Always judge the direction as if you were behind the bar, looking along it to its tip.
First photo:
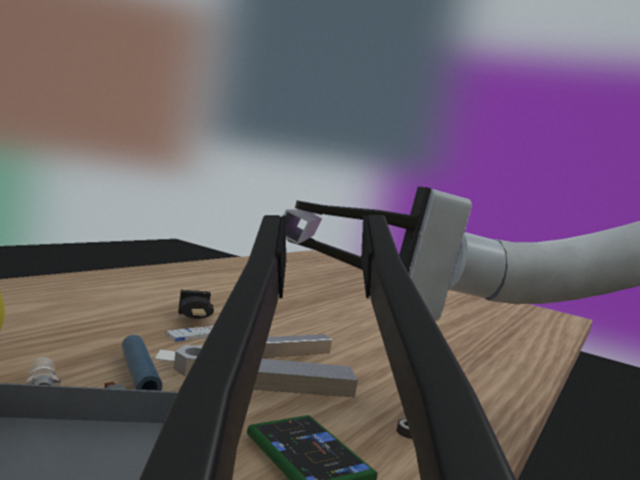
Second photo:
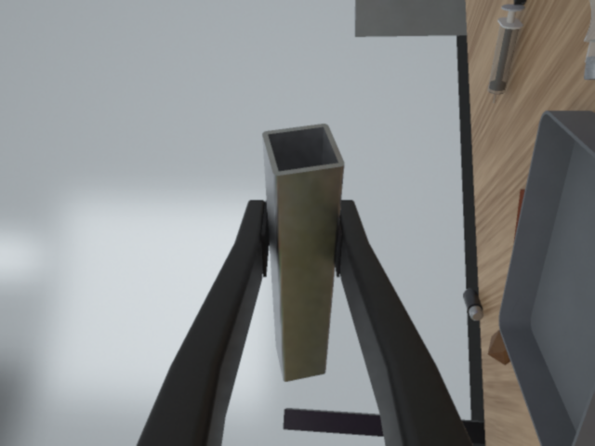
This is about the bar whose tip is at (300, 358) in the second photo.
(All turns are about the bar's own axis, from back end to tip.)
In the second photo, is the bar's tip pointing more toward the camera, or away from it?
Away

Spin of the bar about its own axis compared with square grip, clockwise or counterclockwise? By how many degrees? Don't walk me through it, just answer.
Counterclockwise, 12°
